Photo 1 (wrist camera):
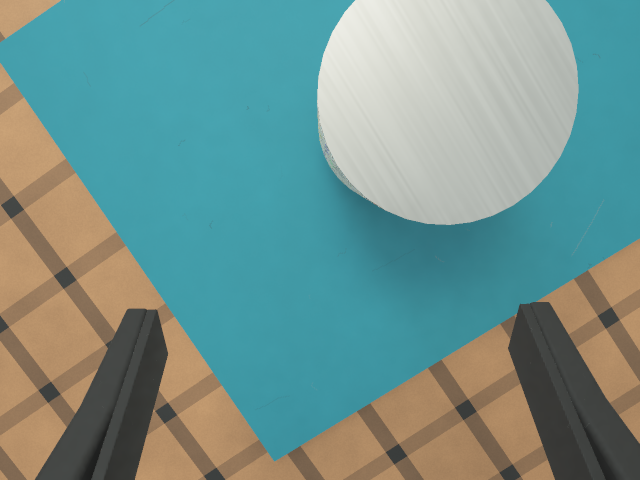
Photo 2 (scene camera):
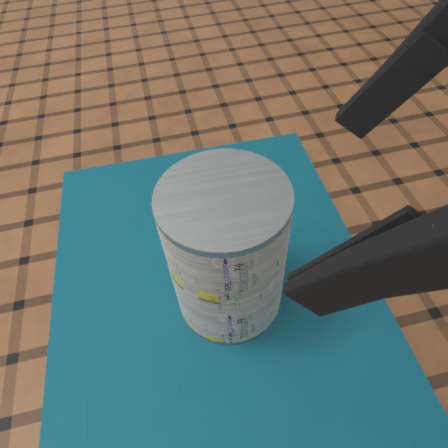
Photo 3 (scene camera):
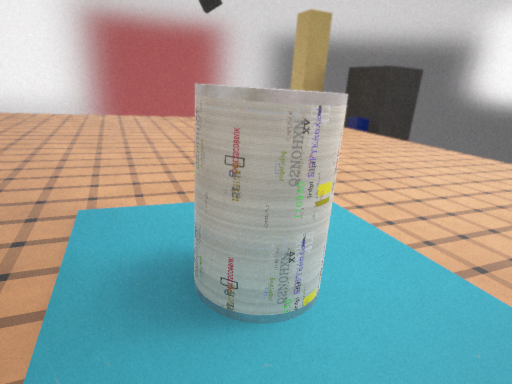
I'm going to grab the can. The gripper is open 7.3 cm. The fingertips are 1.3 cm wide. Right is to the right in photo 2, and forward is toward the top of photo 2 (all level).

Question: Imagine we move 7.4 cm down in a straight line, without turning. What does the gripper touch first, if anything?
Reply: Nothing
